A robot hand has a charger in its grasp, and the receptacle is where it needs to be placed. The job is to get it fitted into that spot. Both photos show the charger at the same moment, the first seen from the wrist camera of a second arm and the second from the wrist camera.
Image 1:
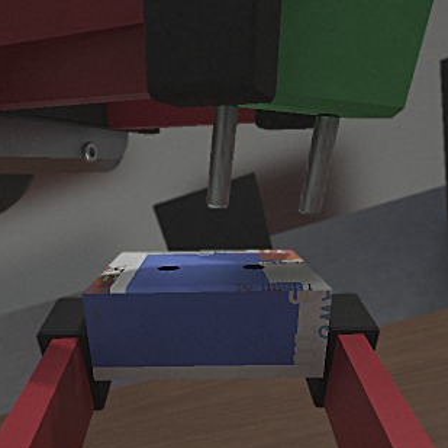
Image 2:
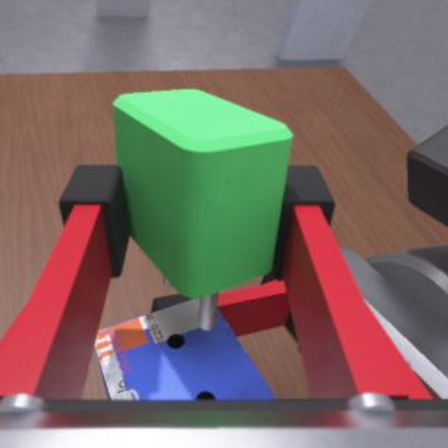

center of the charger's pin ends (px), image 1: [263, 210]
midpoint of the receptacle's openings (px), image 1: [211, 267]
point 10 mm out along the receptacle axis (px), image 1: [210, 220]
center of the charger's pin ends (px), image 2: [187, 302]
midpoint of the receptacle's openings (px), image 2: [189, 369]
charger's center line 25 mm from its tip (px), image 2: [191, 220]
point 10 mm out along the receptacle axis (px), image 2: [189, 344]
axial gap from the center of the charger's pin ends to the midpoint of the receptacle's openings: 12 mm
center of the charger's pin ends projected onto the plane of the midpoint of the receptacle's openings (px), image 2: [188, 333]
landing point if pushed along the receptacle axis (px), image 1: [261, 271]
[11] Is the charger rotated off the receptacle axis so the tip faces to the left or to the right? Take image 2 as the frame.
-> left
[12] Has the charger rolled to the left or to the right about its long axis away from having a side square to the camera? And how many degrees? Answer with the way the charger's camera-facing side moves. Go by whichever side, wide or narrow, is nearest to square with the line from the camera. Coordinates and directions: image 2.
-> 31.3° right
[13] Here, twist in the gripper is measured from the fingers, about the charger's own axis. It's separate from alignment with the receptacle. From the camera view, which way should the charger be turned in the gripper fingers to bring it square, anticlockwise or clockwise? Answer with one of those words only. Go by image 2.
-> clockwise
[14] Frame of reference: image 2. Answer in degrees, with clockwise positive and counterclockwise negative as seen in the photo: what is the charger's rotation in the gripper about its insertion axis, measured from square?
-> -31.0°
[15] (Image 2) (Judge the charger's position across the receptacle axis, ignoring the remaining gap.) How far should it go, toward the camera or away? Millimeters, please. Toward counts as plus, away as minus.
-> +11 mm
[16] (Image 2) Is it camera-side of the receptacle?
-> No.
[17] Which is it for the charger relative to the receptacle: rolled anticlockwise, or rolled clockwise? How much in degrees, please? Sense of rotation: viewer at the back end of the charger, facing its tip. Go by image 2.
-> 6.0° anticlockwise
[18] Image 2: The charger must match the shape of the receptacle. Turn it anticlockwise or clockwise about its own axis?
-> clockwise
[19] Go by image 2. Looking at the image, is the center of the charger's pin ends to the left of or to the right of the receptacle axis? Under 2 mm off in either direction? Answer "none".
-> none
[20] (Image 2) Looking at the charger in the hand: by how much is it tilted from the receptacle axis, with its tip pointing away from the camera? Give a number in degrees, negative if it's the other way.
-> -7.3
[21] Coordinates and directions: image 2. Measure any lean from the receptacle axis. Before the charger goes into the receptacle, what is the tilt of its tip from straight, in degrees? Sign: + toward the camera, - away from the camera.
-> +7.3°
